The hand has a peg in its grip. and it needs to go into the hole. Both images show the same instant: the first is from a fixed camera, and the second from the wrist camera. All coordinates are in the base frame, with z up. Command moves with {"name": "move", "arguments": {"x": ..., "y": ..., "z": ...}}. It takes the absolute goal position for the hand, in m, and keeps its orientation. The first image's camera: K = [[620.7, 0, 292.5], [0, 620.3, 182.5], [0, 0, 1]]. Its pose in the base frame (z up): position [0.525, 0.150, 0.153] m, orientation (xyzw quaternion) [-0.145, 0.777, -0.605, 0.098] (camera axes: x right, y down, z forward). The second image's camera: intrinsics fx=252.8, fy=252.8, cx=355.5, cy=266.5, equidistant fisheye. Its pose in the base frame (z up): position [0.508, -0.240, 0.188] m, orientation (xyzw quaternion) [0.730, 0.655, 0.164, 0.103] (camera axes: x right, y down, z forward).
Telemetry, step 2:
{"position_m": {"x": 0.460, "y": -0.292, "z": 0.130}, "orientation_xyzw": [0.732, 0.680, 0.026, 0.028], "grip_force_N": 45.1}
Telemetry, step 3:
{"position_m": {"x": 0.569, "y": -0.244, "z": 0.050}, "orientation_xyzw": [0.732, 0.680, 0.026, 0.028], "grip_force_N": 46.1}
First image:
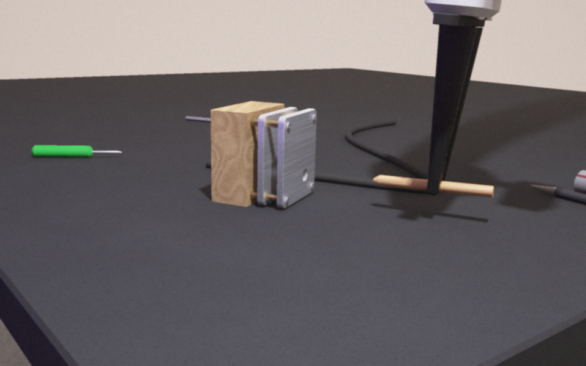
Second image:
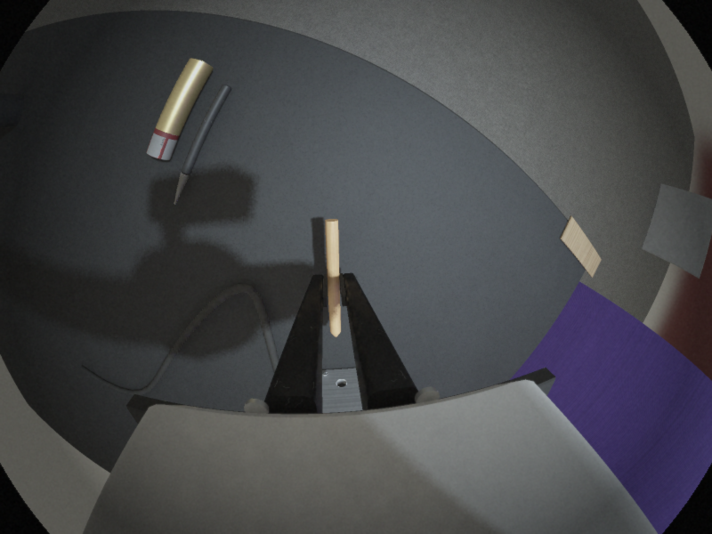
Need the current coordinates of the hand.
{"x": 0.569, "y": -0.244, "z": 0.050}
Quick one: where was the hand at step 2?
{"x": 0.460, "y": -0.292, "z": 0.130}
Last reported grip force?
46.1 N
